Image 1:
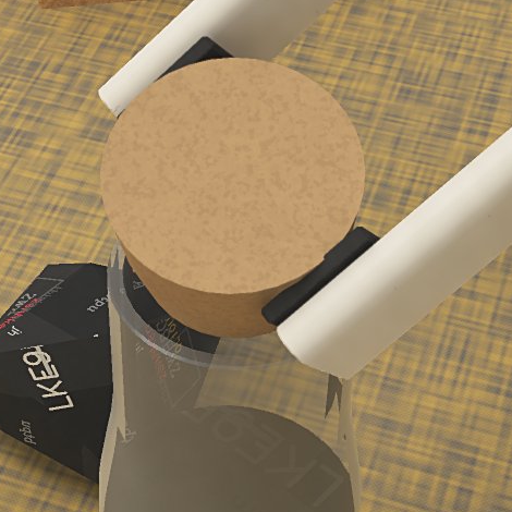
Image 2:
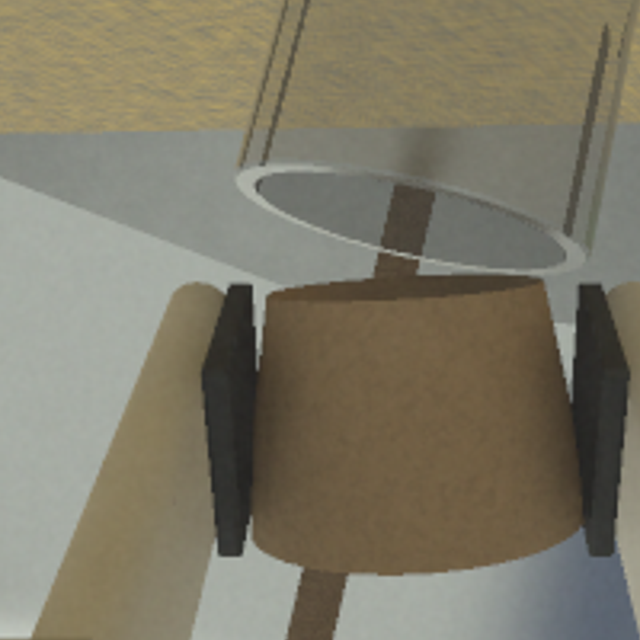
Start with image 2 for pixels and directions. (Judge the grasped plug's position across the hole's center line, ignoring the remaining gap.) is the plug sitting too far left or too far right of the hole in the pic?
too far right

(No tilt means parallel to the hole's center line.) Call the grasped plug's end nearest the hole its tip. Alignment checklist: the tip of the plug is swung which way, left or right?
left

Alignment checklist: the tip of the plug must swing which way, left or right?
right

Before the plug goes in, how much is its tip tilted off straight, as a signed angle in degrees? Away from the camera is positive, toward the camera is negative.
-14°
